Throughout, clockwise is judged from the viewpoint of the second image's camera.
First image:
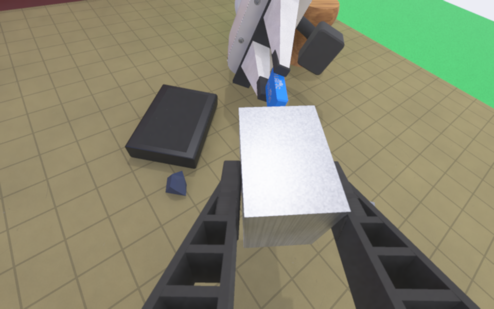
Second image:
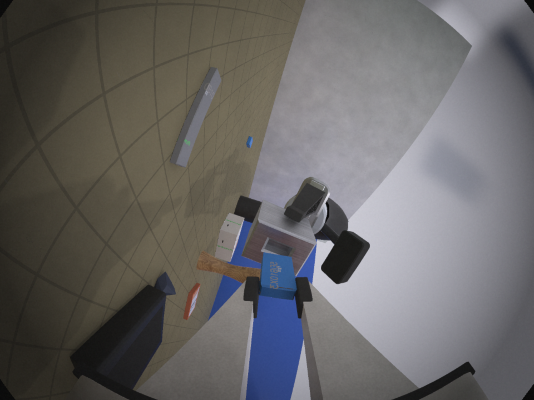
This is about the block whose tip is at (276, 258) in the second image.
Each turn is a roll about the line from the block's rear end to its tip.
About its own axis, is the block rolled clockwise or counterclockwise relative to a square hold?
clockwise
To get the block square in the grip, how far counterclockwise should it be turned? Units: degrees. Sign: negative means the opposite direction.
10
